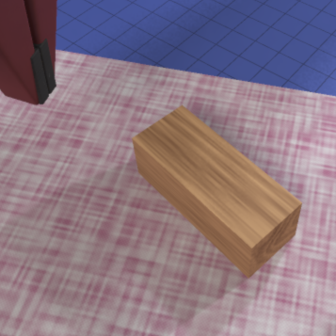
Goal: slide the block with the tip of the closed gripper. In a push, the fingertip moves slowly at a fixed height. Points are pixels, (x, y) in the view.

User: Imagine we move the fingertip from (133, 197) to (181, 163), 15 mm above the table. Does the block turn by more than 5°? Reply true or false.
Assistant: true
